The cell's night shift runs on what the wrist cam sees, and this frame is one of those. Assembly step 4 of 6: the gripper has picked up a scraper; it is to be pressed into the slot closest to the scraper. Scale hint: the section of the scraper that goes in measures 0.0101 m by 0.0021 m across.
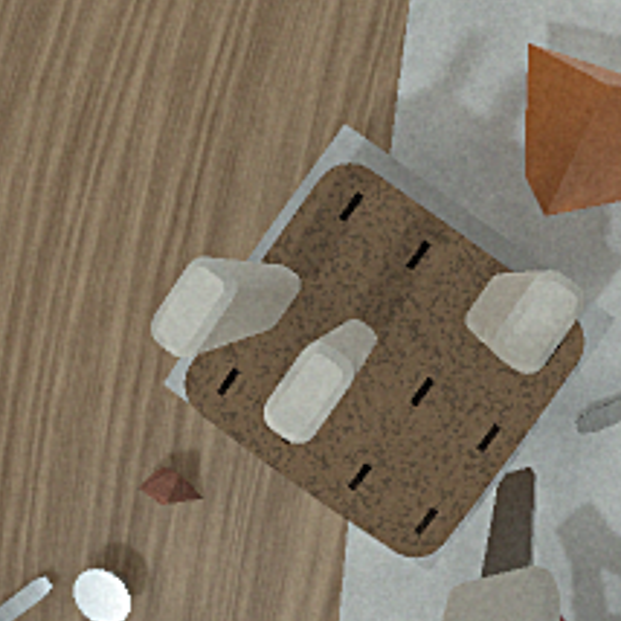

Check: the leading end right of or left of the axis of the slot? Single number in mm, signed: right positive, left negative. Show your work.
Leading end at [518, 471], slot at [488, 438]
Gap along the axis ≈ 59.0 mm
Pushed straight in, it lands at [496, 429]
Its miss has a component of 7.3 px right
Scale that way ≈ 2.89 px/mm
Offset = 7.3 / 2.89 = 2.5 mm
Answer: 2.5
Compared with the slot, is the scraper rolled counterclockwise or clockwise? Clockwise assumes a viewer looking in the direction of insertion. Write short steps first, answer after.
Across its leading end, its midline runs from [506, 475] to [530, 468]
Matched to the slot, that would run from [511, 480] to [526, 462]
So it's rolled about 36° clockwise
Answer: clockwise
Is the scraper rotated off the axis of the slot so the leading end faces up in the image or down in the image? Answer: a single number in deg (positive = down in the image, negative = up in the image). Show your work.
Leading end at [518, 471]
50 mm back along its center line: [509, 553]
If it were straight, that would be at [550, 530]
The difference has a component of 22.9 px down in the image
At about 4.47 px/mm, that's 22.9 / 4.47 = 5.1 mm
Its back end leans asin(5.1 / 50) = 6° that way, so its leading end points up in the image
Answer: -6
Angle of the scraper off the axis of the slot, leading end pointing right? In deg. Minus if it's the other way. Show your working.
Leading end at [518, 471]
50 mm back along its center line: [509, 553]
If it were straight, that would be at [550, 530]
The difference has a component of 39.3 px left
At about 4.77 px/mm, that's 39.3 / 4.77 = 8.2 mm
Its back end leans asin(8.2 / 50) = 9° that way, so its leading end points right
Answer: 9
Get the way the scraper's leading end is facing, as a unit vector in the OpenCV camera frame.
[0.15, -0.09, 0.98]
